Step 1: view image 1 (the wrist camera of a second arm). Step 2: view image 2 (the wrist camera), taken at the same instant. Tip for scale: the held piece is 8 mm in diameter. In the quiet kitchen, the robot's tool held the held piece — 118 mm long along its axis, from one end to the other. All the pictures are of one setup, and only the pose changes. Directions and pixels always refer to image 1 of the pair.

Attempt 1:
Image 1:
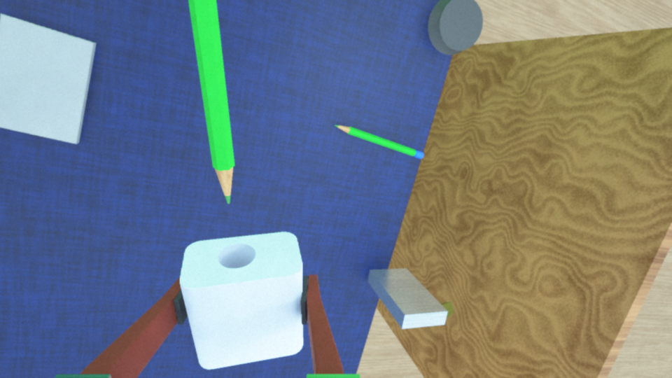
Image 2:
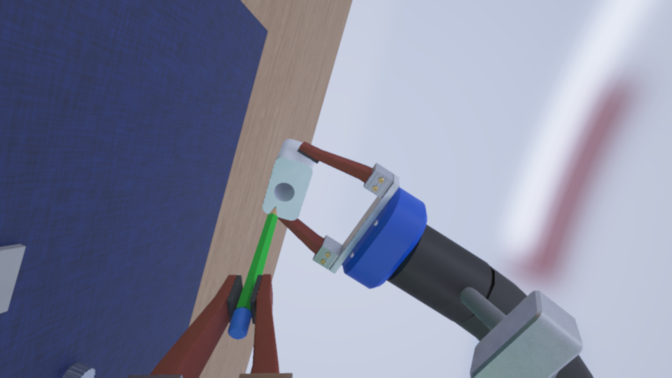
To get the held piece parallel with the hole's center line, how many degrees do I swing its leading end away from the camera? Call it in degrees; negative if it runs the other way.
0
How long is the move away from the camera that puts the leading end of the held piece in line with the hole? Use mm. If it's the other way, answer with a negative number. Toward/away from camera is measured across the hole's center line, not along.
-3.0
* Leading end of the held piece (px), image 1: (228, 203)

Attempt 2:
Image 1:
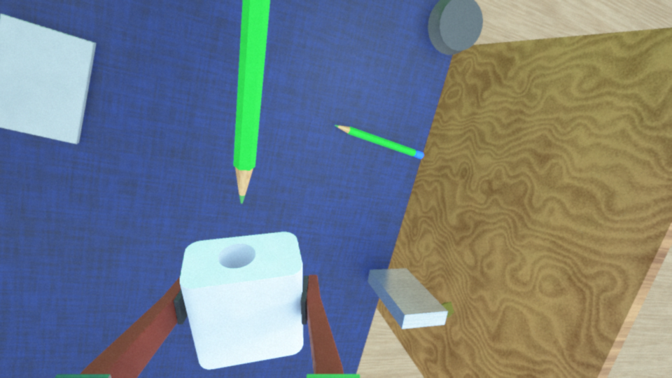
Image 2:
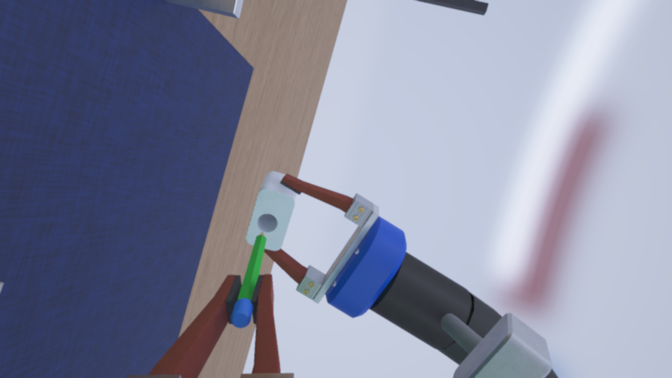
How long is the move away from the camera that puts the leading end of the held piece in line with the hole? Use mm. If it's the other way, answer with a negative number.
-0.8
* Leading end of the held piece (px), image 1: (241, 202)

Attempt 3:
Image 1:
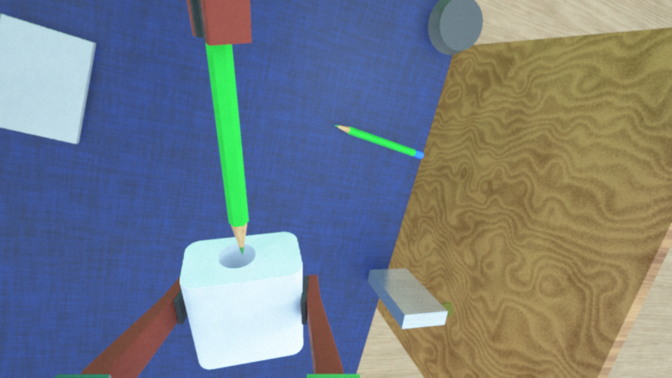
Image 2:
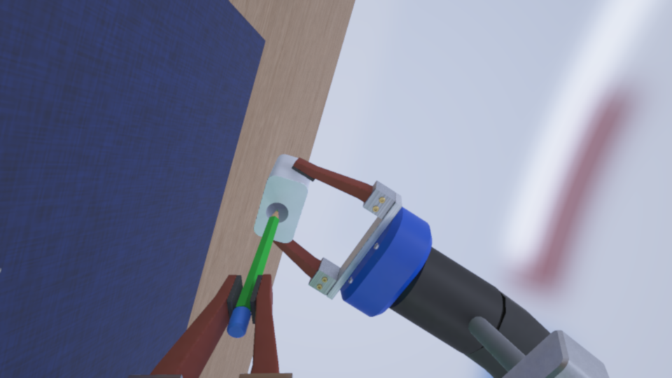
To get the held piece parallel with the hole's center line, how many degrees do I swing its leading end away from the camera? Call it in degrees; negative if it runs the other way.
0
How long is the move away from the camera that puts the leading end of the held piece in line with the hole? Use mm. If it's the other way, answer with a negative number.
-0.3
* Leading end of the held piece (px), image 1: (242, 253)

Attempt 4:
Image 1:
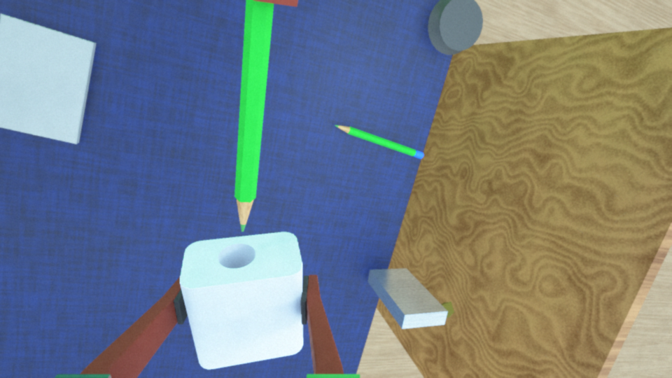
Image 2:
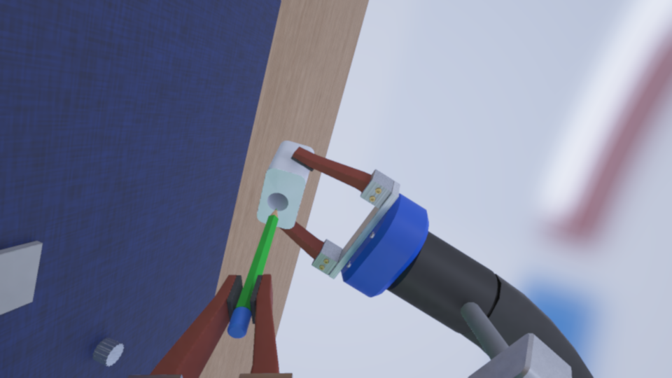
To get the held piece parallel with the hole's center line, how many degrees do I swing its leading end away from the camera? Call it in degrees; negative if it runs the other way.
-3
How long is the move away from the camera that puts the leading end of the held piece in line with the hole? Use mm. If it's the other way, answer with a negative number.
1.5
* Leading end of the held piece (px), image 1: (242, 231)

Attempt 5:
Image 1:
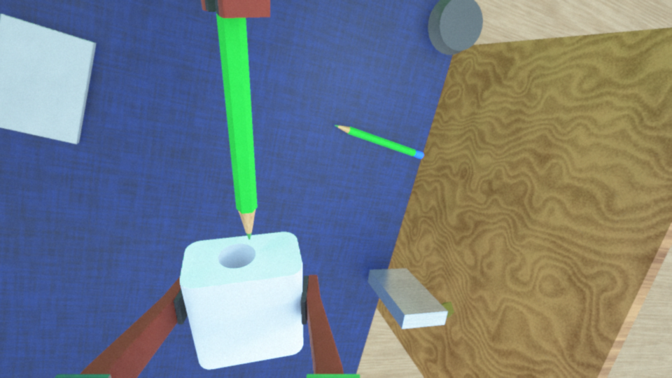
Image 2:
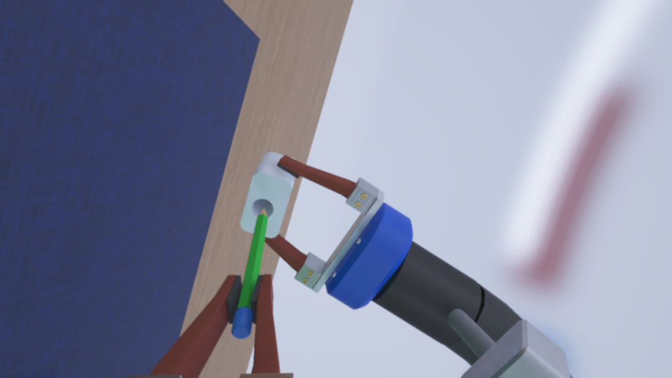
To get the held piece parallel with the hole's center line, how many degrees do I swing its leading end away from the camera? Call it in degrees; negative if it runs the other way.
-5
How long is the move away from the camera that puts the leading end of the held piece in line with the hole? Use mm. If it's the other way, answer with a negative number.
1.8
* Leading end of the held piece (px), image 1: (249, 239)

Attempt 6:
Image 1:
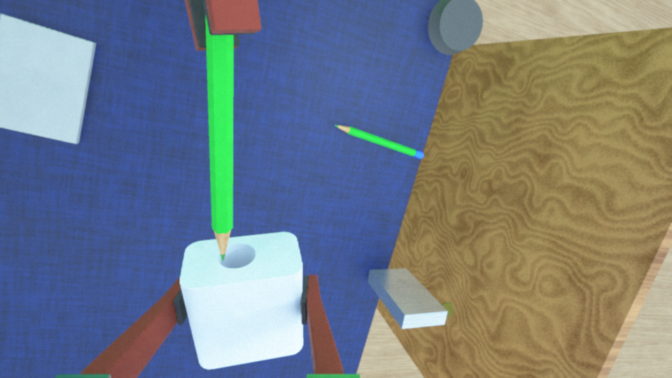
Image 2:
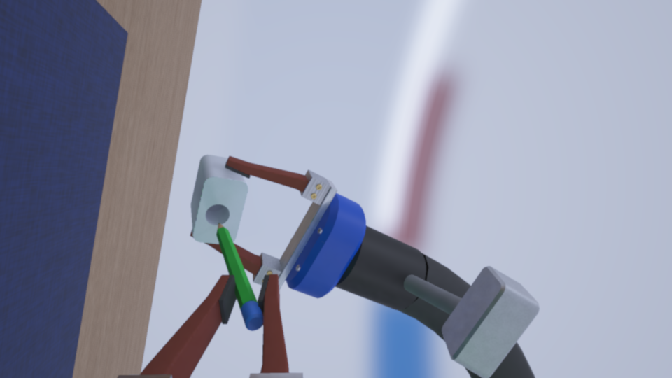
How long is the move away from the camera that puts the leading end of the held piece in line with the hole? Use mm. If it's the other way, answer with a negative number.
1.4
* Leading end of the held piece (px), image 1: (222, 260)
